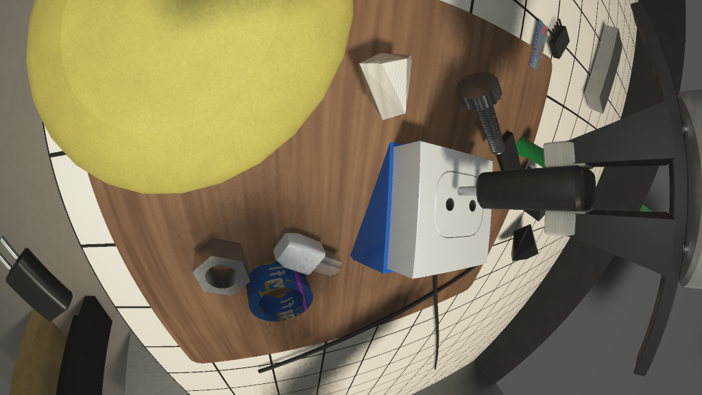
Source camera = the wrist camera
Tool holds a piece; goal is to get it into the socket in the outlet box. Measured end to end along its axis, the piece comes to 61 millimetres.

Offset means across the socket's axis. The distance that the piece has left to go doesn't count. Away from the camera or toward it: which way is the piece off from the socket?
away
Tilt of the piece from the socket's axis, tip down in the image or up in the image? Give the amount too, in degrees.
Down, 1.1°
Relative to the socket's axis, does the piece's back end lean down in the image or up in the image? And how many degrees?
Up, 1.1°
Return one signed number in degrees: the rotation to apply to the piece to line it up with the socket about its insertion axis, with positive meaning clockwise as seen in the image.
4.7
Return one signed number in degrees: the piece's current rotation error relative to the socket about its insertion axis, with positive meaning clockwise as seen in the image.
-4.7
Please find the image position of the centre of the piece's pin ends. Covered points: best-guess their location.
(470, 191)
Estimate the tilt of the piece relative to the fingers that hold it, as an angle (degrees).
1.2°
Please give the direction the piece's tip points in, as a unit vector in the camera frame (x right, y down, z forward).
[-0.46, 0.00, 0.89]
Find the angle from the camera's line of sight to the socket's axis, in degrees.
52.0°
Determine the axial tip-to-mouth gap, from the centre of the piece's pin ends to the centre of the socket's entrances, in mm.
3 mm
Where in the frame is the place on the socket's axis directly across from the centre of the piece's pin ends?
(466, 205)
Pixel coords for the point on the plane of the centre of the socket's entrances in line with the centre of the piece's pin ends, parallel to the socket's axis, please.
(466, 191)
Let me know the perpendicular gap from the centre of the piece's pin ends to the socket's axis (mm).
8 mm
